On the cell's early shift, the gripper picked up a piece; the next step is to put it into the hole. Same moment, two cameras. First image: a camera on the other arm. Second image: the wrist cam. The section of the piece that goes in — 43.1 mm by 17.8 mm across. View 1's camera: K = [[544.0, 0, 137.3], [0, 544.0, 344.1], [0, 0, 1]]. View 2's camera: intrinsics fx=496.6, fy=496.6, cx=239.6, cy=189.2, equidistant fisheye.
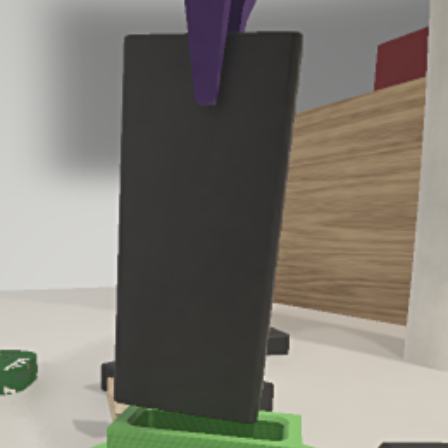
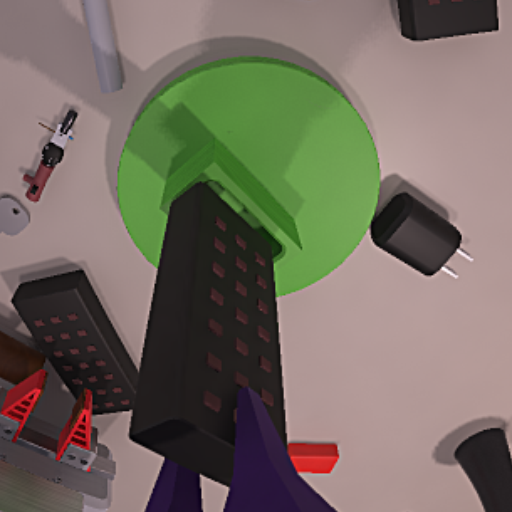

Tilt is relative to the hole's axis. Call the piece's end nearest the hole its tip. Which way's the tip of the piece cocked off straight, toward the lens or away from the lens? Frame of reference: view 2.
Toward
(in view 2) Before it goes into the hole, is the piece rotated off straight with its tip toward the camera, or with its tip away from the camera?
It's rotated with its tip toward the camera.
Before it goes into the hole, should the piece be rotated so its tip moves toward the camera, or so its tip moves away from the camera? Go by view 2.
It should be rotated so its tip moves away from the camera.
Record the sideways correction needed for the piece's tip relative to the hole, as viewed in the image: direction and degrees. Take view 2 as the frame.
Left, 2°
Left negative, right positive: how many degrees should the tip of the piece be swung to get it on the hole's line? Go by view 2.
-2°
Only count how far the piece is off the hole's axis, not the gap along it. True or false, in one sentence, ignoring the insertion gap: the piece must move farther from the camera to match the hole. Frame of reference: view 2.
True, it must move farther from the camera.
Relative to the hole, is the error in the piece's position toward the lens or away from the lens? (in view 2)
Toward the lens
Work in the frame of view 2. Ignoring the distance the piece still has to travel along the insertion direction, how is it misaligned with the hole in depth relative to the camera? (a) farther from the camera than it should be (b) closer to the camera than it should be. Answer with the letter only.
b
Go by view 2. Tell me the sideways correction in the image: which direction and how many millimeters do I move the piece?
Right, 4.2 mm
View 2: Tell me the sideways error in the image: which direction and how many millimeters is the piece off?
Left, 4.2 mm
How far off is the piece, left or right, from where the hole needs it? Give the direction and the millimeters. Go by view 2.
4.2 mm left
